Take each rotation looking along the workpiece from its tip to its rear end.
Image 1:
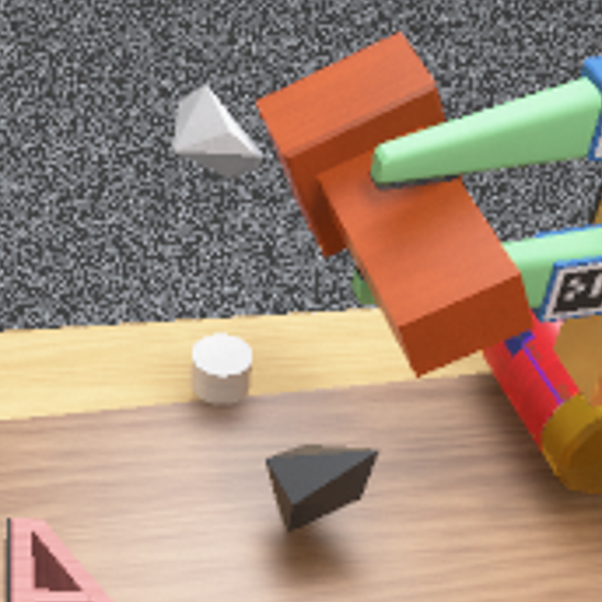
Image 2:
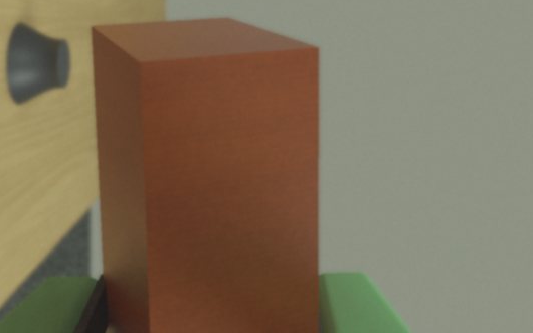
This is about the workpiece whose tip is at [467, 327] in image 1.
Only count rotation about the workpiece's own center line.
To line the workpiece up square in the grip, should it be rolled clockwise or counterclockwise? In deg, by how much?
Clockwise, 22°
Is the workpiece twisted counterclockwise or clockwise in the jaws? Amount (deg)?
Counterclockwise, 22°
